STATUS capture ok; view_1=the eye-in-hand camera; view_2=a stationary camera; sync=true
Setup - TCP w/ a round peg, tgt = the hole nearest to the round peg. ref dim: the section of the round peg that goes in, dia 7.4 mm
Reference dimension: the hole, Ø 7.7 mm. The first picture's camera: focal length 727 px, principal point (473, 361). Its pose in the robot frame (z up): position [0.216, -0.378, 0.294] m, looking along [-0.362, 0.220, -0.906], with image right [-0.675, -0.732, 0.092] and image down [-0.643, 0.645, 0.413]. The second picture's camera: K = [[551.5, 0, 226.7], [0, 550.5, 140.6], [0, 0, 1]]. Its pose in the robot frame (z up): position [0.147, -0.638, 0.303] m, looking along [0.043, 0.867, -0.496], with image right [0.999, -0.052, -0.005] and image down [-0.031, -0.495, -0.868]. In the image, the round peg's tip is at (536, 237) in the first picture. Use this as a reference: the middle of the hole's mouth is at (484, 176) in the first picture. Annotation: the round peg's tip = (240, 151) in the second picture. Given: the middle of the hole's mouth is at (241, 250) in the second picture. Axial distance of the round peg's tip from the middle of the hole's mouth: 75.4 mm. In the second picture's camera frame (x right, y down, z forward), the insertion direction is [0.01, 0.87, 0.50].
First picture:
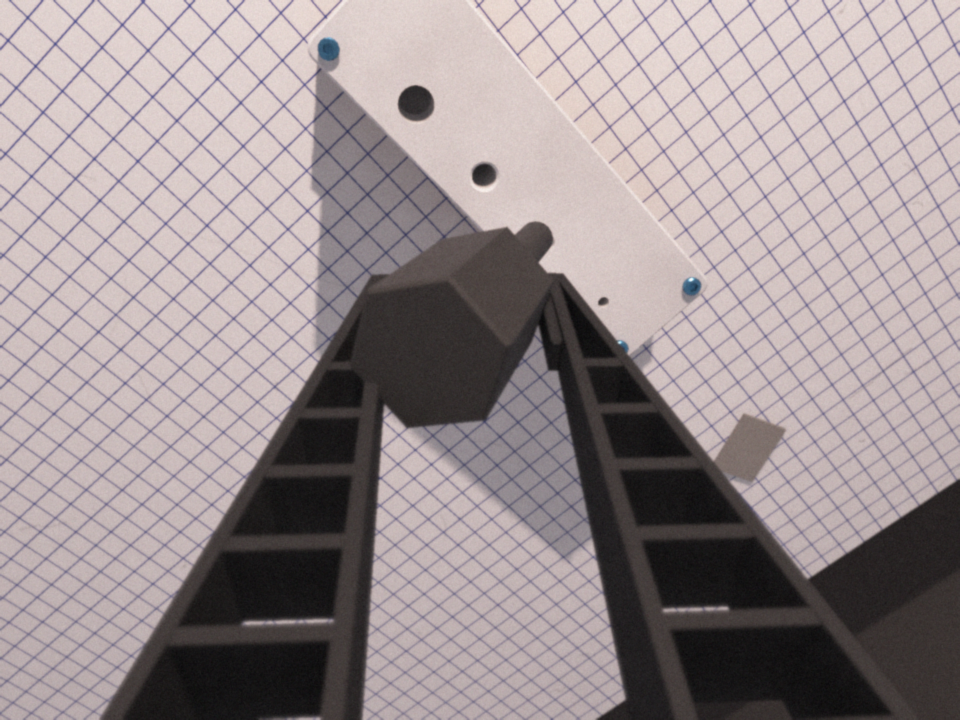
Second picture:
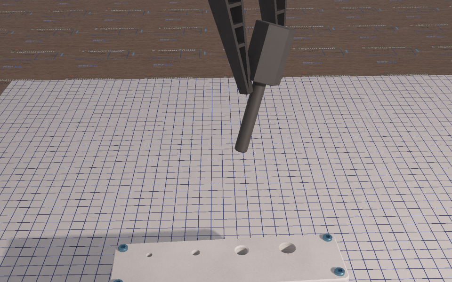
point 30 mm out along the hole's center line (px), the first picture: (496, 197)
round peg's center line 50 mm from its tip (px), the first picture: (474, 305)
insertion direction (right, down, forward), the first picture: [-0.09, -0.41, 0.91]
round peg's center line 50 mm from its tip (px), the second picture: (264, 65)
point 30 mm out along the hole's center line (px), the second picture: (242, 212)
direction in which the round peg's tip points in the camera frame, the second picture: [-0.26, 0.93, 0.25]
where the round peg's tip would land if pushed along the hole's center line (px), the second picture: (239, 253)
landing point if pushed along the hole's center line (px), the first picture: (495, 174)

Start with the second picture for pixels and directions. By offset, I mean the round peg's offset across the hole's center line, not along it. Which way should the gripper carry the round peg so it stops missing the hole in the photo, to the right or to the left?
It should carry it to the right.

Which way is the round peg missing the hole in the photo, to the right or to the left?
It's missing it to the left.

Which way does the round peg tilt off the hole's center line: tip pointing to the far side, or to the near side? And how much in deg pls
near side, 15°

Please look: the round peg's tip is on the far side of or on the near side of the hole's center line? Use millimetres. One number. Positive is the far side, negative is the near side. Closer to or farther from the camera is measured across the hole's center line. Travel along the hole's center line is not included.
-3.0

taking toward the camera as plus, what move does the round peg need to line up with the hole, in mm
-3.0 mm
